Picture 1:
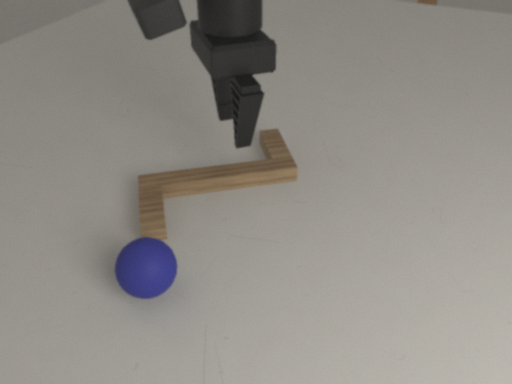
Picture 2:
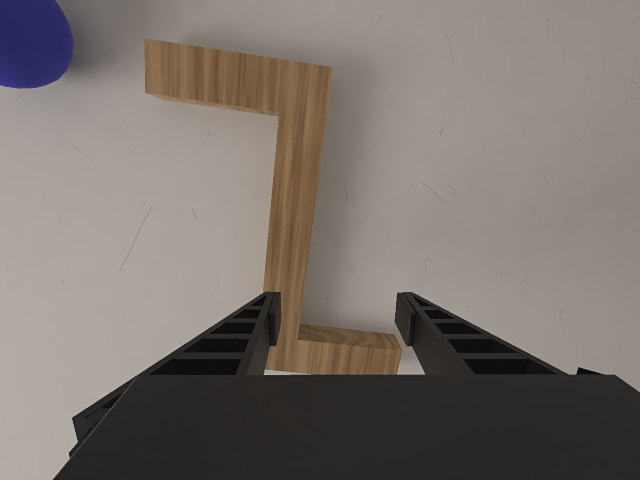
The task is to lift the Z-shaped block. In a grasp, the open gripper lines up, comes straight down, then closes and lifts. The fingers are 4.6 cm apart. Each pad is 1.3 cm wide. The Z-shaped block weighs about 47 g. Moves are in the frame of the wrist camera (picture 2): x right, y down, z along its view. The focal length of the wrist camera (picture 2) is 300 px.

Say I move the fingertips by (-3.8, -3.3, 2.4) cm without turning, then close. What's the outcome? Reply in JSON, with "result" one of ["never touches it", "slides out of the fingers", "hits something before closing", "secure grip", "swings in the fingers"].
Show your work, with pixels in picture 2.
Open fingertips: (208, 227) and (303, 228)
Their height above the table: 0.9 cm
Way in: a finger hits the Z-shaped block at (307, 218).
Answer: {"result": "hits something before closing"}

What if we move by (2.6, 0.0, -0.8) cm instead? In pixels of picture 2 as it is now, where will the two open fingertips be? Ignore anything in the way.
(347, 311) and (469, 311)

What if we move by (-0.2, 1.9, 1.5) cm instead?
(282, 340) and (383, 340)

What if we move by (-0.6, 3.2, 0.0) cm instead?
(267, 387) and (381, 387)

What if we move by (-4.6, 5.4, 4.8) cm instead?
(210, 384) and (292, 384)

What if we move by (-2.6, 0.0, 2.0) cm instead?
(230, 297) and (329, 297)

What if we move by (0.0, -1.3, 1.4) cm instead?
(285, 270) and (387, 270)

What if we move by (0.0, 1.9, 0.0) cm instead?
(281, 354) and (395, 354)
